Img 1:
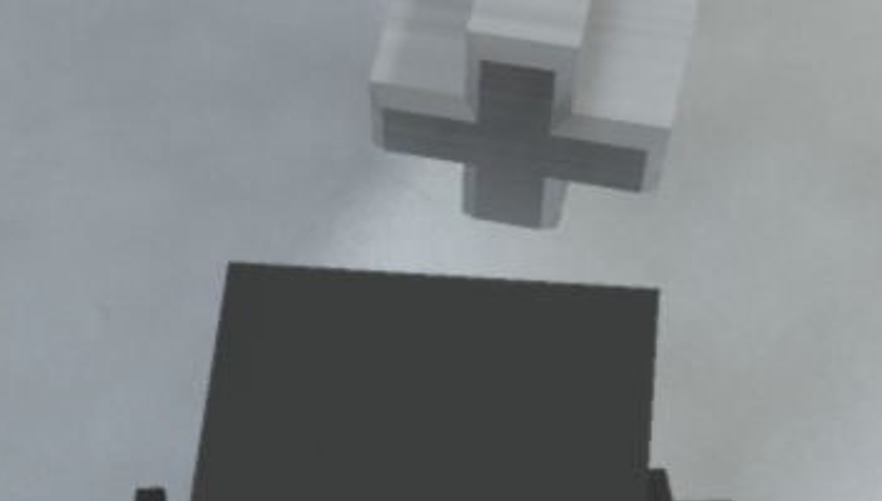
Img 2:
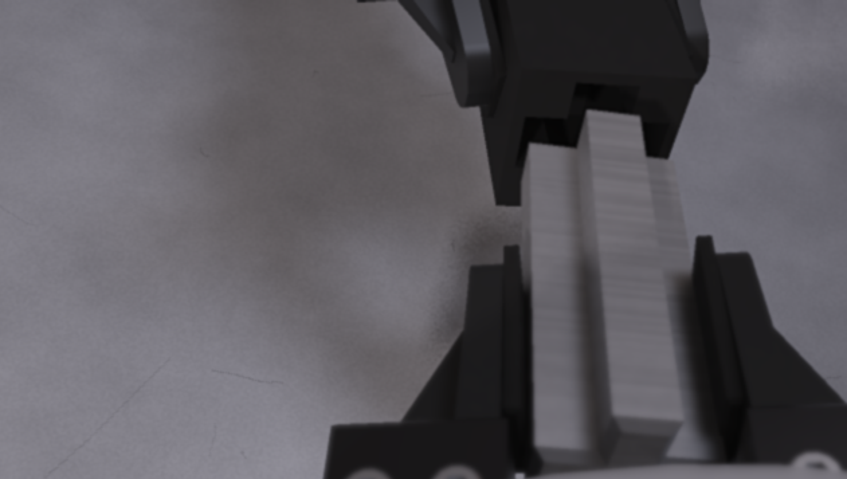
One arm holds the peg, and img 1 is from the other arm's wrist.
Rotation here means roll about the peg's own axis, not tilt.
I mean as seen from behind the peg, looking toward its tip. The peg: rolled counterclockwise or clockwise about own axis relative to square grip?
Clockwise
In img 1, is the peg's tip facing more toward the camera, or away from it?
Toward
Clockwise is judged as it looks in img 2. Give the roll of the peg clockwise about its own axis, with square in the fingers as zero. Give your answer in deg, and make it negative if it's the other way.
+13
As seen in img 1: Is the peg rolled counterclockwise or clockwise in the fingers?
Counterclockwise
